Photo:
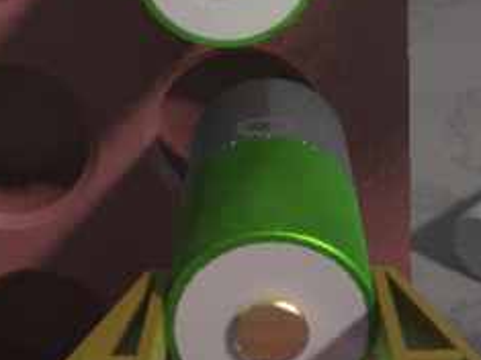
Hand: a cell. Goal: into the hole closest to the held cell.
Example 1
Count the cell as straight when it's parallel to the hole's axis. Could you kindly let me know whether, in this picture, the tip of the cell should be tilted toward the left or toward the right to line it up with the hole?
The tip should be tilted toward the left.

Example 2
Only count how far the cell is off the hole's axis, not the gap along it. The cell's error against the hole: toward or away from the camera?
Toward

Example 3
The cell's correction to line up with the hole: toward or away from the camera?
Away

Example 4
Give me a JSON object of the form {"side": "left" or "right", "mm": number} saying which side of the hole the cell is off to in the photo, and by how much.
{"side": "right", "mm": 5}

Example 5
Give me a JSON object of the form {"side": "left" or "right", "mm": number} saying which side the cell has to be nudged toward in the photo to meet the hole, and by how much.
{"side": "left", "mm": 5}

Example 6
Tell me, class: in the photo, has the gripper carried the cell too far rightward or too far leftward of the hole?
It has carried it too far rightward.
